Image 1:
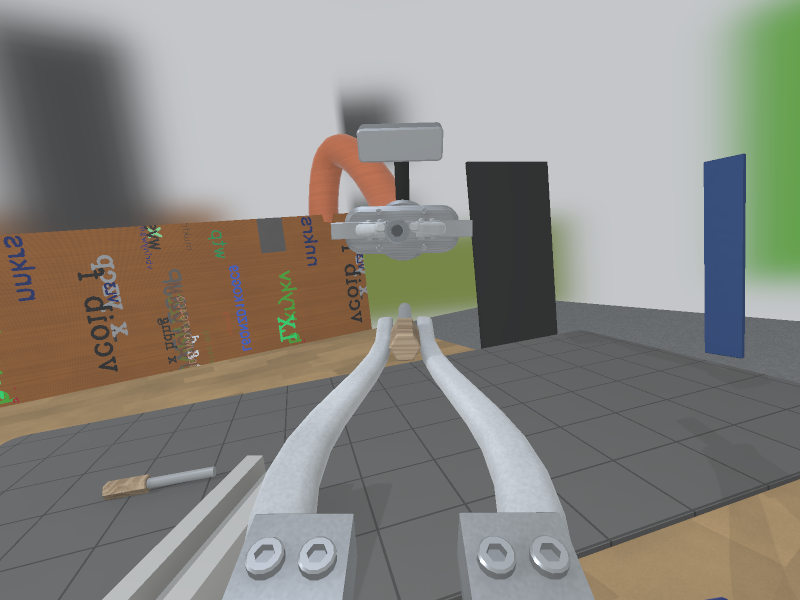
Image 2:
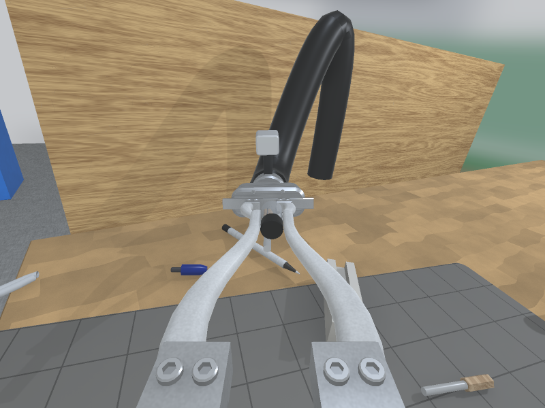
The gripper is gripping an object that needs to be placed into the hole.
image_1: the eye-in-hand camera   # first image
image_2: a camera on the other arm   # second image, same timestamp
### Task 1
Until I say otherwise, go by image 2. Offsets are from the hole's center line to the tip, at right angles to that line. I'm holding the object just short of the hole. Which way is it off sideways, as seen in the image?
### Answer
Left.

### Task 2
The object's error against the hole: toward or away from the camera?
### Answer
Away

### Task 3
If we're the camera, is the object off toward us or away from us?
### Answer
away from us

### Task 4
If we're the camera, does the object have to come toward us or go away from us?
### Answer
toward us
